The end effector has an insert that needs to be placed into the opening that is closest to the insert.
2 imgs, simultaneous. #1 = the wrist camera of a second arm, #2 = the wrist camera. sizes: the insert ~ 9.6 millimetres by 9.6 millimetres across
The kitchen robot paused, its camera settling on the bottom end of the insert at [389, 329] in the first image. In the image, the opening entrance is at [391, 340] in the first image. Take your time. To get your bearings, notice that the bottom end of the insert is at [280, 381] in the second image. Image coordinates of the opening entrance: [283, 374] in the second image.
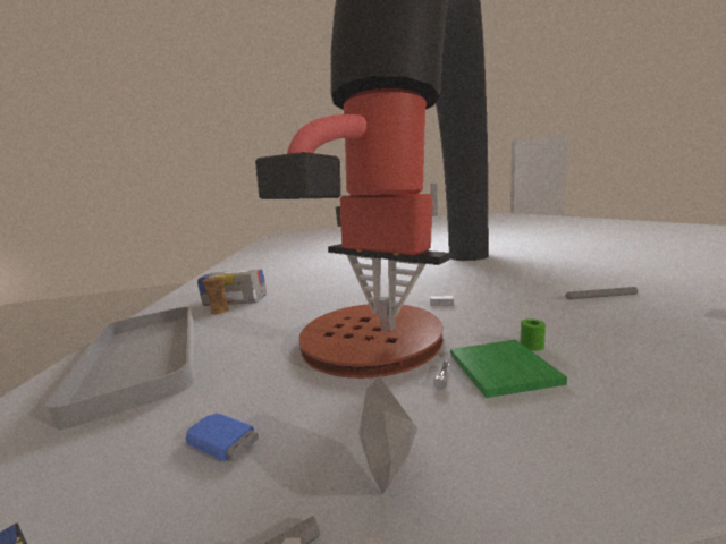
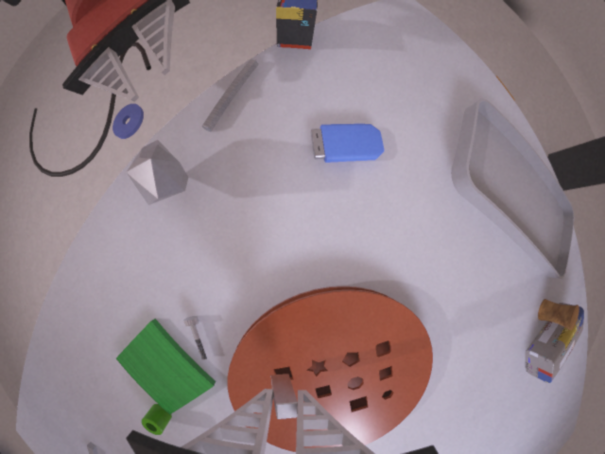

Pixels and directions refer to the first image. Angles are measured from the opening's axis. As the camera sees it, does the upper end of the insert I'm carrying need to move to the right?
Yes
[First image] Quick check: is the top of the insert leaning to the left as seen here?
Yes.
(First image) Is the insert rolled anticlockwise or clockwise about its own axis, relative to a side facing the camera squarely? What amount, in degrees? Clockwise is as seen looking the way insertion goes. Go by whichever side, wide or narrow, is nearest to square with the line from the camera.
Hard to tell from this view: somewhere between 46.0° clockwise and 2.0° anticlockwise. I'd look again from closer, or from another side.
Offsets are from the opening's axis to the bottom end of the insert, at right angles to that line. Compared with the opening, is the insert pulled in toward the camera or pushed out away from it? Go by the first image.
Pulled in
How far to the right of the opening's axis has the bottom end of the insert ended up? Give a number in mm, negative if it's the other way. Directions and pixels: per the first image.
-0.6
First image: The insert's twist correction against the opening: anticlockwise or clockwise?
The twist correction is anticlockwise.
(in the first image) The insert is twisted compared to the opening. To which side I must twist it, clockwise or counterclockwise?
Counterclockwise
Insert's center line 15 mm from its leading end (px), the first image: [385, 313]
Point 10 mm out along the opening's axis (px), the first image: [390, 329]
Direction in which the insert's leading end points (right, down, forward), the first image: [0.24, 0.95, 0.22]
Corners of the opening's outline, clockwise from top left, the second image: [273, 369], [289, 366], [293, 379], [277, 382]
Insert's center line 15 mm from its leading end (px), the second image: [283, 395]
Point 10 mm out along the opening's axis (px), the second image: [283, 383]
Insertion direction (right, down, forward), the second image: [-0.07, 0.04, 1.00]
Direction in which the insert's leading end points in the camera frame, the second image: [-0.20, 0.11, 0.97]
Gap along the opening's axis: 12.7 mm
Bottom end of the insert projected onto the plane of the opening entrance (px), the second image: [280, 369]
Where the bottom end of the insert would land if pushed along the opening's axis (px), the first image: [390, 342]
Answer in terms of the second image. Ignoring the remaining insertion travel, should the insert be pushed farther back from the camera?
Yes.
